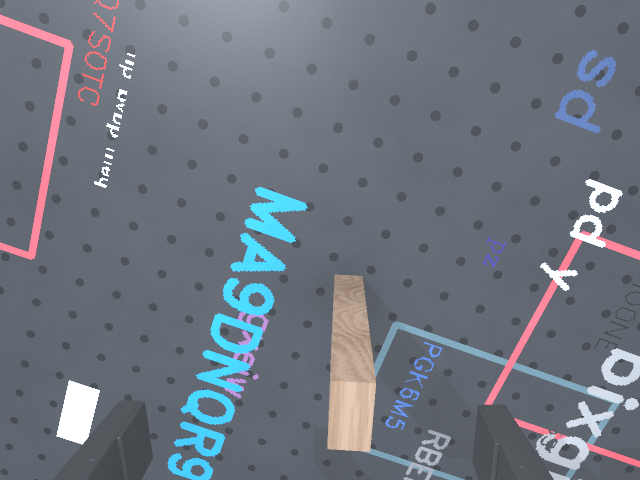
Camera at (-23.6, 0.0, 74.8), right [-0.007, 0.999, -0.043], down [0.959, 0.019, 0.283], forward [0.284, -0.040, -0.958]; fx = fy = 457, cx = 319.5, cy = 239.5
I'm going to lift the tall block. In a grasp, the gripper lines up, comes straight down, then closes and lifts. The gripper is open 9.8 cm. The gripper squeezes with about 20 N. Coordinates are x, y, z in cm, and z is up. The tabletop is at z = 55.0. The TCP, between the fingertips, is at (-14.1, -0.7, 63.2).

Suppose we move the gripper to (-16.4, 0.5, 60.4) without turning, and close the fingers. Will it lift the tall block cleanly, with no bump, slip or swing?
Yes

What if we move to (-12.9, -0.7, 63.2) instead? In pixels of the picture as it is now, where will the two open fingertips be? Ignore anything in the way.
(153, 463) and (470, 469)

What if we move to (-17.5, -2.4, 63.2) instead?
(78, 327) and (423, 329)

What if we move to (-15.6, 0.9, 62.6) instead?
(203, 377) and (527, 380)

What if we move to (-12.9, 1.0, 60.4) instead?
(228, 408) and (497, 411)

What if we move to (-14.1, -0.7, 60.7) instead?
(177, 382) and (454, 384)
